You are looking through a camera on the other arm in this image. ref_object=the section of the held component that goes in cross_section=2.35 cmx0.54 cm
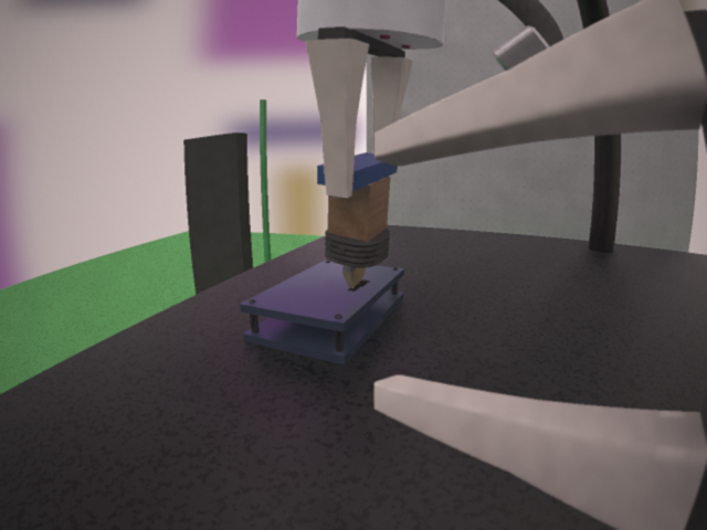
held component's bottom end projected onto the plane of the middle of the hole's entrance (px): [355, 295]
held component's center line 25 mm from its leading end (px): [357, 245]
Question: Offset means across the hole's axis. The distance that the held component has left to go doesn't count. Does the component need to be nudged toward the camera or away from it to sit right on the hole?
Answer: Away from it
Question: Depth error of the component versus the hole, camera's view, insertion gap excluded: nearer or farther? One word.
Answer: nearer
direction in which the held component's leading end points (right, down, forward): [-0.04, 0.89, 0.45]
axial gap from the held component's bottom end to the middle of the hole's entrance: 8.0 mm
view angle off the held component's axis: 61°
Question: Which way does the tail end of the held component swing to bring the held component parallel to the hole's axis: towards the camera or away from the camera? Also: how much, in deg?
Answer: 11° away
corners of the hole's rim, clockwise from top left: [346, 290], [361, 279], [371, 280], [356, 291]
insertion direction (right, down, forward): [0.00, 0.96, 0.27]
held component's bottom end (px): [355, 282]
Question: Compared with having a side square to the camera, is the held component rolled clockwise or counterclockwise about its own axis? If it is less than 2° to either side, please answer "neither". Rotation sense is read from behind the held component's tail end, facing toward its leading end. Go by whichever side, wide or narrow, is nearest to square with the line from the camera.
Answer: clockwise
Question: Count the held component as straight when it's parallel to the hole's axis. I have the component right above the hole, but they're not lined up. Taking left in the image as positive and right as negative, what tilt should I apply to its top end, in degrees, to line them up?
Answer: 3°
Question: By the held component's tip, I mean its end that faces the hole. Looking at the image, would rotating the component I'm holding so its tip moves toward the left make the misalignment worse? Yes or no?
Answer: Yes
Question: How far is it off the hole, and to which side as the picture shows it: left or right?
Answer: 2.3 mm to the left
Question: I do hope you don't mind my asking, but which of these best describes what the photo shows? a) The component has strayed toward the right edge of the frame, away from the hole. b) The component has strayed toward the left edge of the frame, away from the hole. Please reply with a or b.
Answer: b
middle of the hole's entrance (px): [359, 285]
